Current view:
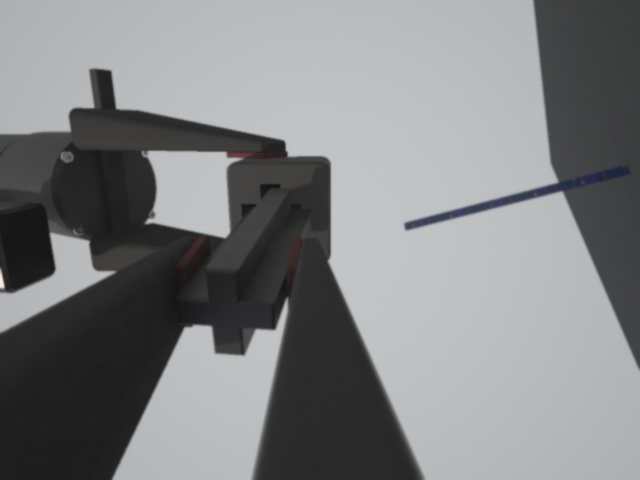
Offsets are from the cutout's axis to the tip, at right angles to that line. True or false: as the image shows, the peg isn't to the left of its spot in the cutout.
True
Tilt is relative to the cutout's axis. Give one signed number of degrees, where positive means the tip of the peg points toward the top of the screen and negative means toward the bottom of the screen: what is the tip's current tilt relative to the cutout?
7
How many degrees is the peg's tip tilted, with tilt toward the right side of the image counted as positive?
4°
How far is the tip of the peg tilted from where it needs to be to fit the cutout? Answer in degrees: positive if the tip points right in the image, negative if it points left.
+4°
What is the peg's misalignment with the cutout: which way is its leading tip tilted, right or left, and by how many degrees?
Right, 4 degrees
